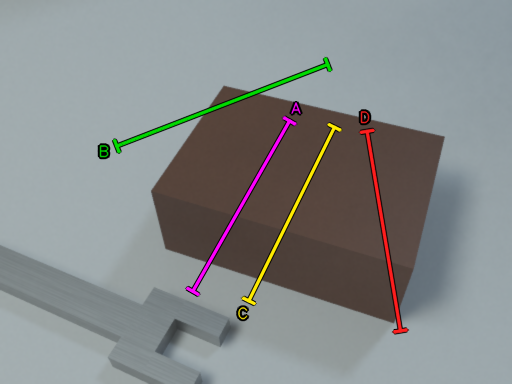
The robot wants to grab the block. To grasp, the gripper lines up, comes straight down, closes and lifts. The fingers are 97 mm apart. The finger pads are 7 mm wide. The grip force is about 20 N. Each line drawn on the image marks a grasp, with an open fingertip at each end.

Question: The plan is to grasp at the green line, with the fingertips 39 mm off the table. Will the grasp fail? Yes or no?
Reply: Yes

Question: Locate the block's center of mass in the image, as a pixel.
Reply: [301, 194]
